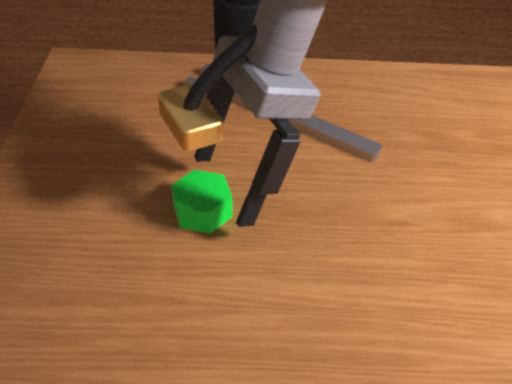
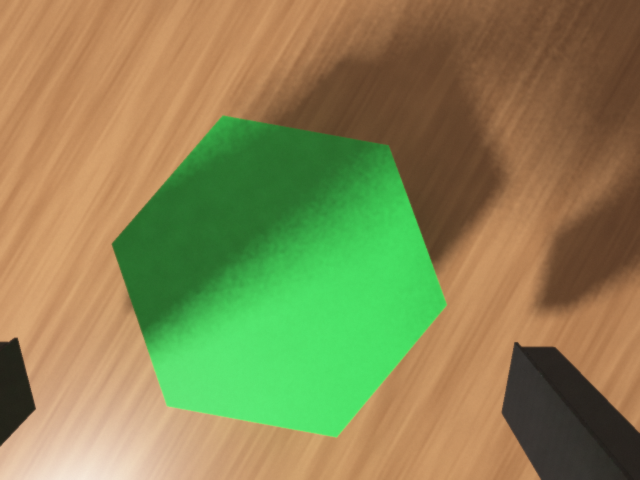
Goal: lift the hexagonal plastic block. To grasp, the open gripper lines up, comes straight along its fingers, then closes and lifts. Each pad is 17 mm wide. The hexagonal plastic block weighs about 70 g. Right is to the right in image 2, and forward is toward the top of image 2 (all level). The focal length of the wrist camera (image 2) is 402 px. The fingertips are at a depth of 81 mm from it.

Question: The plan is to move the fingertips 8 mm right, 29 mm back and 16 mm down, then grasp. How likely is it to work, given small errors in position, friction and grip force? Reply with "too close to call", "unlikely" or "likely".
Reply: unlikely

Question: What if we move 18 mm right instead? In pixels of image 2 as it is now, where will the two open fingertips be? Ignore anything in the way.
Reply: (119, 374) and (598, 378)

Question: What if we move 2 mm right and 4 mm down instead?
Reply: (54, 367) and (509, 372)
